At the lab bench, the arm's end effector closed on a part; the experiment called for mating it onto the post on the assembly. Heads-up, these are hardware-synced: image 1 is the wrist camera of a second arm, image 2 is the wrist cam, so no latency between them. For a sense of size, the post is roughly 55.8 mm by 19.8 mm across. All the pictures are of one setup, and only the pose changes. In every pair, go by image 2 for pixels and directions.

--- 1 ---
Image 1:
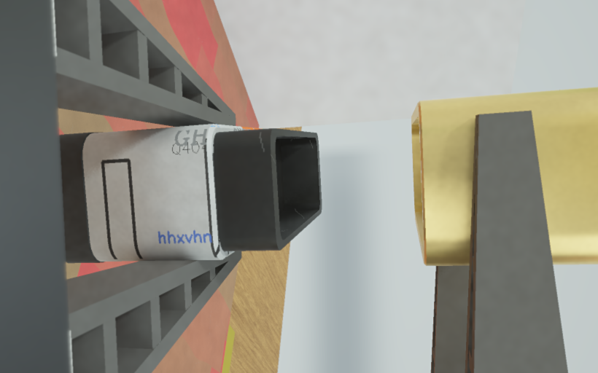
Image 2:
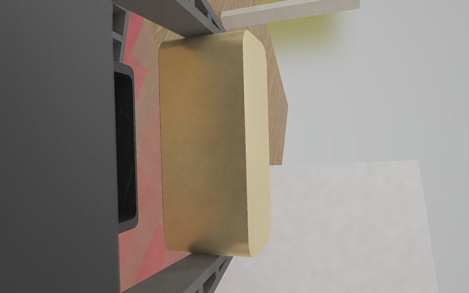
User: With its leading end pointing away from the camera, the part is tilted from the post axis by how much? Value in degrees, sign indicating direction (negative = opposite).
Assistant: 0
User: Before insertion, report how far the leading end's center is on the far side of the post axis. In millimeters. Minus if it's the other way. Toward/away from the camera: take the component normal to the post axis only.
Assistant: 0
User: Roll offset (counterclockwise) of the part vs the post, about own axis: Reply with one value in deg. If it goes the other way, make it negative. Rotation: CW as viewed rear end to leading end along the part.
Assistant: 0
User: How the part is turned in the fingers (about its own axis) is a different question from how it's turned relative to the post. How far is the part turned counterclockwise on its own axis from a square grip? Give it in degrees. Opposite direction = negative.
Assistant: 0
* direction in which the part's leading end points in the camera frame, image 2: [-0.95, 0.03, 0.32]

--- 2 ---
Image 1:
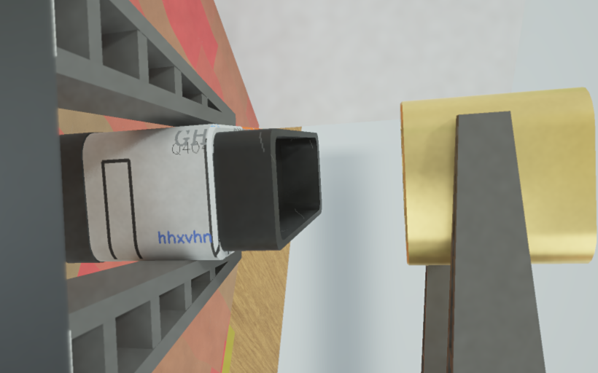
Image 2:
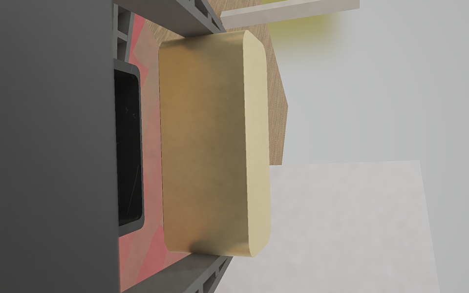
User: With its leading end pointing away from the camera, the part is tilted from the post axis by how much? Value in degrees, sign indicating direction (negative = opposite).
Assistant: 0
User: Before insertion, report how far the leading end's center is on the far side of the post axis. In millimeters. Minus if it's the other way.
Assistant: 0
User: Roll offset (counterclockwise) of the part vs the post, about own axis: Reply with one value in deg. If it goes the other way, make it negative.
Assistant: 0
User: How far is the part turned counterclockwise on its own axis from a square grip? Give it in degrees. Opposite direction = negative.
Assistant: 0
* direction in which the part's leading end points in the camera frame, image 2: [-0.95, 0.03, 0.32]

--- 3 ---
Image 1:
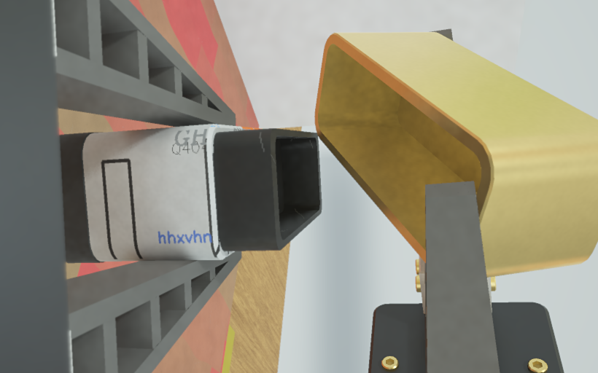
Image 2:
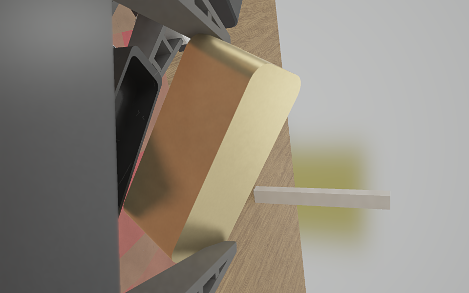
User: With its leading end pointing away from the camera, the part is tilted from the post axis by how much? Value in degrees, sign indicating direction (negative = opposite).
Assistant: +16
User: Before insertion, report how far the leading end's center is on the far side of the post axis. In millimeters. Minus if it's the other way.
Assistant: +8
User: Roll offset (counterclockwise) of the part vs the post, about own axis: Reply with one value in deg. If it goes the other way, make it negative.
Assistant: +28
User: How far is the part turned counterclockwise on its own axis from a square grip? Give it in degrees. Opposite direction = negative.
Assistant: -5
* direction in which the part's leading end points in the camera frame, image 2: [-0.70, -0.47, 0.54]

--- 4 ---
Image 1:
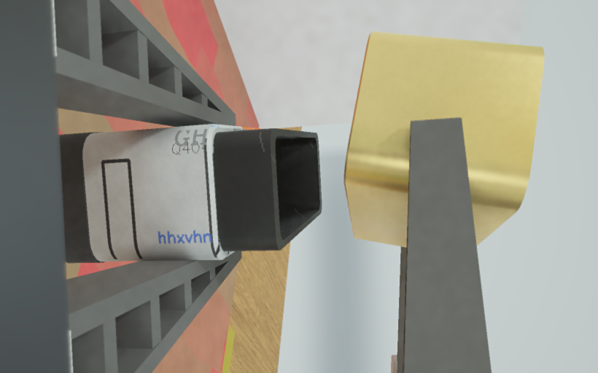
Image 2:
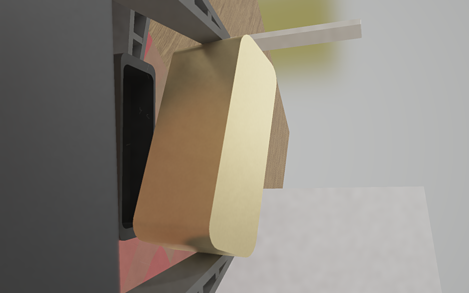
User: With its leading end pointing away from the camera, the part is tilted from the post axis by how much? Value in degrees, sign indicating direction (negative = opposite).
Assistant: +12
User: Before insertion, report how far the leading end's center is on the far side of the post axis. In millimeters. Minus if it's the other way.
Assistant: +4
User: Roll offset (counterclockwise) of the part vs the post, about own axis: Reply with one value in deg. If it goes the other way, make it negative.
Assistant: -19
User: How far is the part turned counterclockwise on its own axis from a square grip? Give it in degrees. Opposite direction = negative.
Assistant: -23
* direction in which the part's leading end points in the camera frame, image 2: [-0.86, 0.04, 0.50]

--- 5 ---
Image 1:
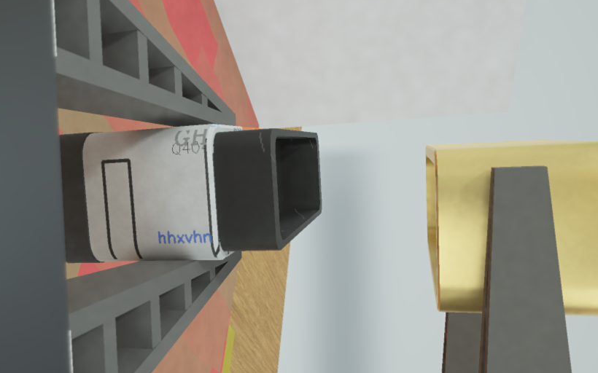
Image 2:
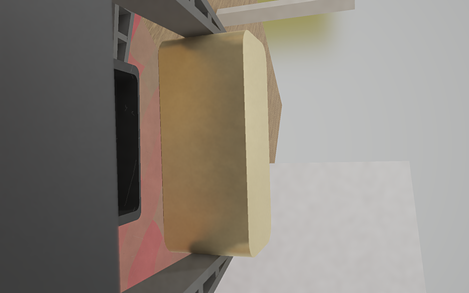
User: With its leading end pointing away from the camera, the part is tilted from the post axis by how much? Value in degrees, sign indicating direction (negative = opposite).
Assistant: +1
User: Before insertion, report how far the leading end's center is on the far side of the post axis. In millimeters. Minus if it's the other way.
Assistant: -7
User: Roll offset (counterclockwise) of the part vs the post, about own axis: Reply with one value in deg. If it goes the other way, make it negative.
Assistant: 0
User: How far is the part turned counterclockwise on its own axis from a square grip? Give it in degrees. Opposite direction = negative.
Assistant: 0
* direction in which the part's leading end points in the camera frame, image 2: [-0.95, 0.03, 0.32]

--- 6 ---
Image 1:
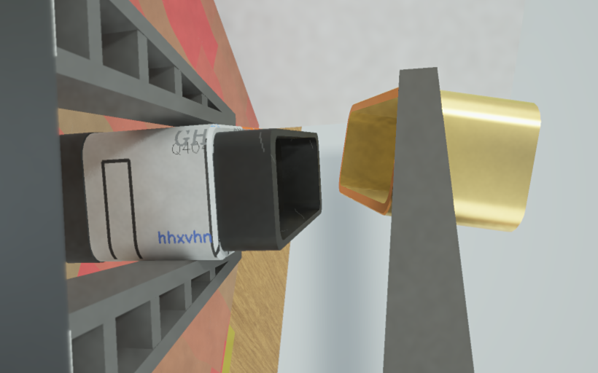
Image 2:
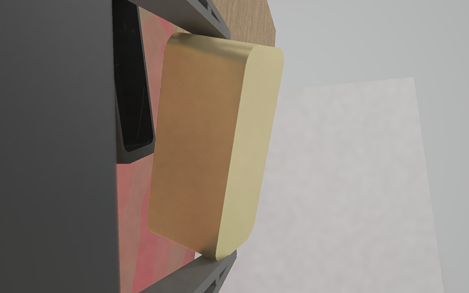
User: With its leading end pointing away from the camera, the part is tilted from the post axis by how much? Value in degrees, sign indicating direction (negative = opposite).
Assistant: +11
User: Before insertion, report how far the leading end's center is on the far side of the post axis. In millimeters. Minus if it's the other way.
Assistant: +6
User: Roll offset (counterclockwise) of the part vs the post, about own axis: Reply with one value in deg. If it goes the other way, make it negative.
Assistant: -1
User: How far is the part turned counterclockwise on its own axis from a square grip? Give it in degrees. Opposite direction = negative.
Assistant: +9
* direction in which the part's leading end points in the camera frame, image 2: [-0.87, -0.26, 0.42]
